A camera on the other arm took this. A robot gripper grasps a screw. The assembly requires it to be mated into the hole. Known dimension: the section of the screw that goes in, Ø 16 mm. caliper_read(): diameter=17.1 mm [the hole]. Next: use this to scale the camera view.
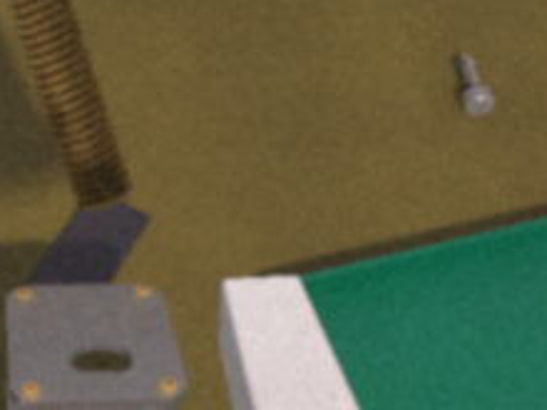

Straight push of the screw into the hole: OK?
No. Tilt the screw's back end 19° to the right and 6° nearer to the camera, pivoting on its tip. Then slide it straight in.
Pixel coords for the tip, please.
[105, 199]
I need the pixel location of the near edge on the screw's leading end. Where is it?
[104, 208]
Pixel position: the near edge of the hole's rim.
[101, 377]
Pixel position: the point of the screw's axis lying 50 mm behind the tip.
[44, 15]
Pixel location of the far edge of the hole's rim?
[101, 342]
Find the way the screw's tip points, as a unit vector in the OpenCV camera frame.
[0.31, 0.93, 0.20]
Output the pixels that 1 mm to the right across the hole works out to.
3.7
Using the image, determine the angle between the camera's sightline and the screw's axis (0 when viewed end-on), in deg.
73°
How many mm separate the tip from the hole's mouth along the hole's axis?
46.6 mm
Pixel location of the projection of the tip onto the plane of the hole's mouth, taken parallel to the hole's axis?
[102, 358]
